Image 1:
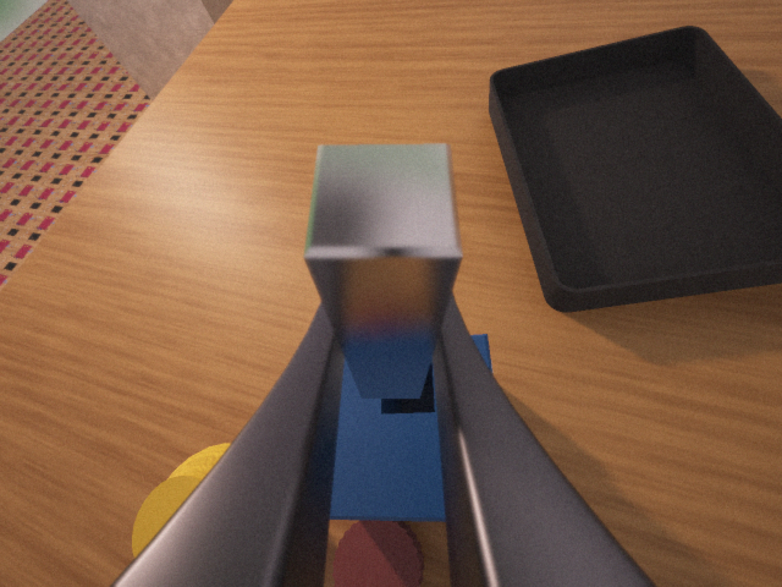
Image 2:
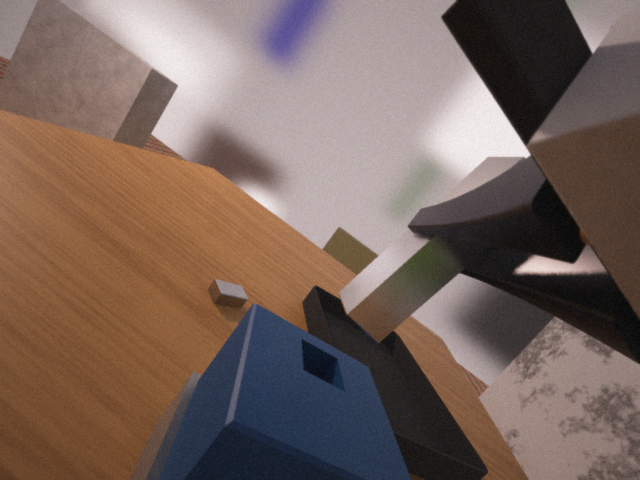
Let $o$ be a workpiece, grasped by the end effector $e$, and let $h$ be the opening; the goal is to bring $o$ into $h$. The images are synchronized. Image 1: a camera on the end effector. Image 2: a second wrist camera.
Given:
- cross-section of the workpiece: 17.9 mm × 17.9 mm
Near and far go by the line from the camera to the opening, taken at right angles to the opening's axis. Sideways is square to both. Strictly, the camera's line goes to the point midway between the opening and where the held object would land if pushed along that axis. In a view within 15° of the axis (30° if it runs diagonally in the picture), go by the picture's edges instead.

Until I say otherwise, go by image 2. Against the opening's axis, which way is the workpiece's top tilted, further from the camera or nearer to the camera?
further
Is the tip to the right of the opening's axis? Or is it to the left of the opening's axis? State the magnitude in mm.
left, 1 mm
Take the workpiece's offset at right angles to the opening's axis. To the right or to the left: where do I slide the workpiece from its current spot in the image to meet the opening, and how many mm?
To the right, 1 mm
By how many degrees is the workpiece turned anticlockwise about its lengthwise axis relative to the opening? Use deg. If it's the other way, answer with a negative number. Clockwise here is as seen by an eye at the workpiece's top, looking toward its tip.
0
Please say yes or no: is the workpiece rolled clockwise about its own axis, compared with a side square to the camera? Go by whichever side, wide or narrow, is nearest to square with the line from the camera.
no
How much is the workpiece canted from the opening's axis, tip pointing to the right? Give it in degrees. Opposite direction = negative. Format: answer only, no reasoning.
-9
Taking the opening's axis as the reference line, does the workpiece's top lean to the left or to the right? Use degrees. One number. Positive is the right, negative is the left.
+9
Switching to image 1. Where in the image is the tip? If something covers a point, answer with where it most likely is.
(390, 370)
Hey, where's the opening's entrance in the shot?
(407, 385)
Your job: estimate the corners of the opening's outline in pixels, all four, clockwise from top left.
(381, 361), (431, 358), (434, 412), (381, 414)
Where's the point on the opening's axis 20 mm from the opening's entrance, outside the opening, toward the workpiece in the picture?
(397, 372)
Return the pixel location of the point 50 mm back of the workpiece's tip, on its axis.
(388, 302)
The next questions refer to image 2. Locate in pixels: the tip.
(356, 317)
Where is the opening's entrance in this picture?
(322, 363)
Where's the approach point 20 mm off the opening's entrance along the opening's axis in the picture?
(351, 327)
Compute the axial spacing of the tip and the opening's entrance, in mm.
25 mm
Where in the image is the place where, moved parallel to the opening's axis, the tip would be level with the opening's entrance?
(319, 363)
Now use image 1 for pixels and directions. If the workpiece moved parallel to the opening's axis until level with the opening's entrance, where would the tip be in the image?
(403, 387)
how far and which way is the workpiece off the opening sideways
1 mm left
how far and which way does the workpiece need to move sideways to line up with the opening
1 mm right
